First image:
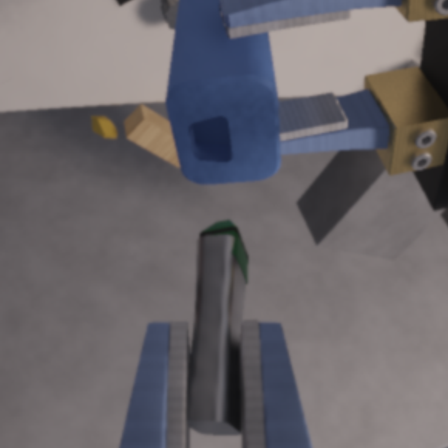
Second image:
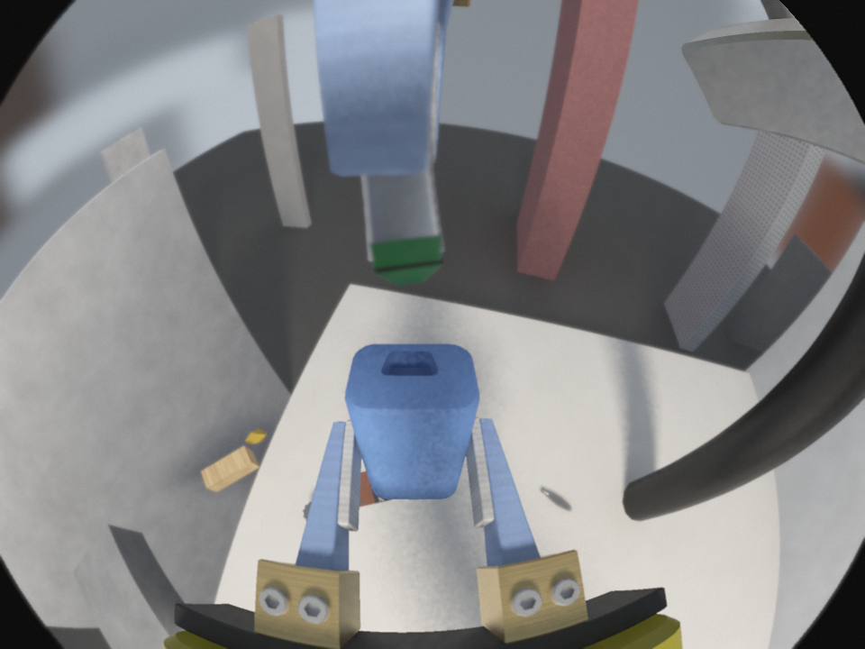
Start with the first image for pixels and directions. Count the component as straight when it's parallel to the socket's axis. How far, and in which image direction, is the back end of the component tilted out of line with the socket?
4° to the left
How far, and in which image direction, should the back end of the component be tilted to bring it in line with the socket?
4° to the right
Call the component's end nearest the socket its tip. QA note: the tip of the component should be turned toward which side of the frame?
Left
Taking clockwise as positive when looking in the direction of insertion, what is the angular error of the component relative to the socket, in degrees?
-6°
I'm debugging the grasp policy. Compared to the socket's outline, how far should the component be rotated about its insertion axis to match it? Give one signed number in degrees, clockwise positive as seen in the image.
6°
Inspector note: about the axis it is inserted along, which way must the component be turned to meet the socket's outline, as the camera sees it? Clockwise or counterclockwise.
clockwise
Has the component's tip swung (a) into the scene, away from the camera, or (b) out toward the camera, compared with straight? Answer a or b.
b
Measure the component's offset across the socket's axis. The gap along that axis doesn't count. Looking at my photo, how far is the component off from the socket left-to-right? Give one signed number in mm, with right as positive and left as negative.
+2.6 mm
